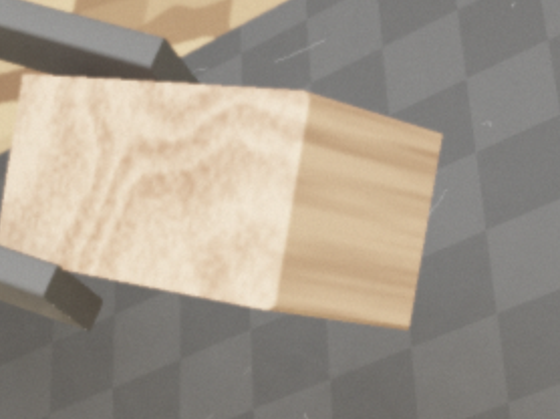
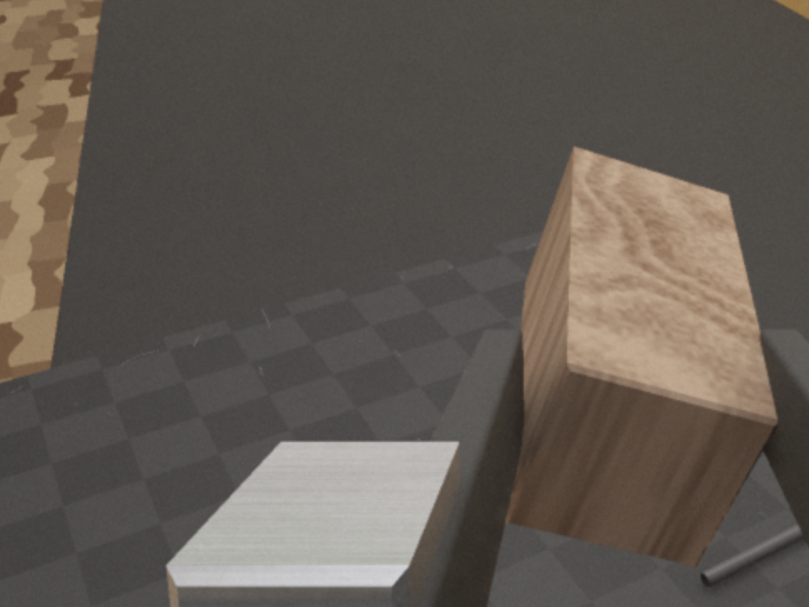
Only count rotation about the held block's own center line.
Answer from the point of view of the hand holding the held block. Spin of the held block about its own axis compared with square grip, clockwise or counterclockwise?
clockwise
